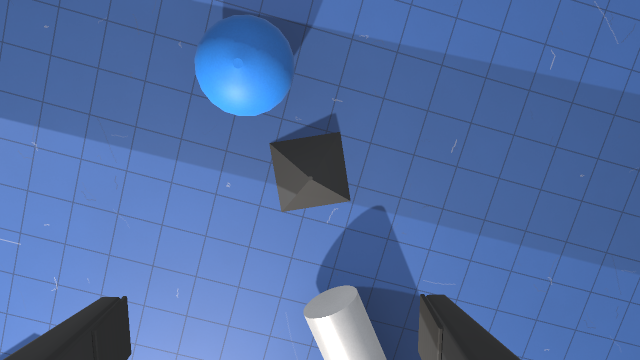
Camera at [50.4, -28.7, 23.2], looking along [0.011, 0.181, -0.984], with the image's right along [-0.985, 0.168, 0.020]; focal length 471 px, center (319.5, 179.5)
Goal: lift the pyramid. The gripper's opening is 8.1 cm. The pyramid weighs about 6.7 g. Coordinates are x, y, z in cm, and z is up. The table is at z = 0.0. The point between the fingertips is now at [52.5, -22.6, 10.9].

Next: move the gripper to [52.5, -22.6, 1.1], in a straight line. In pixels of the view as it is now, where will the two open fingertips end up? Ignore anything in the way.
[206, 227] and [373, 226]

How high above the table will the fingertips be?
1.1 cm

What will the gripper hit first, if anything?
Nothing

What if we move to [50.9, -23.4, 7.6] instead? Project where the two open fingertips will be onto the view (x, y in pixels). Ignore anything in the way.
[207, 250] and [440, 249]
